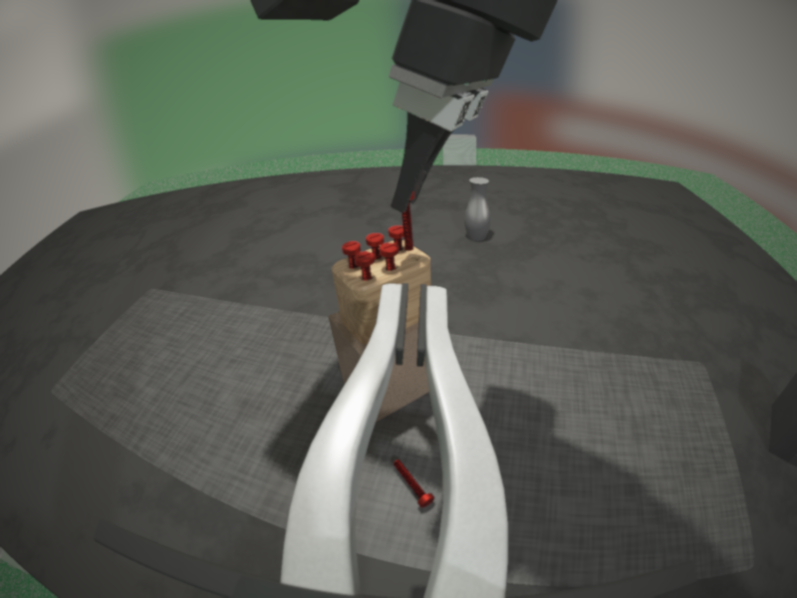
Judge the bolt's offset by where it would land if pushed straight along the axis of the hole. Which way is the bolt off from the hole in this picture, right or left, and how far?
Left, 2 mm
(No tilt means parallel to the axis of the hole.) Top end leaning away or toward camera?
away
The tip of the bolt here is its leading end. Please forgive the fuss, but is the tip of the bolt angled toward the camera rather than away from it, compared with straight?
Yes
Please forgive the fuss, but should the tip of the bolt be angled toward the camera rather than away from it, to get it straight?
No
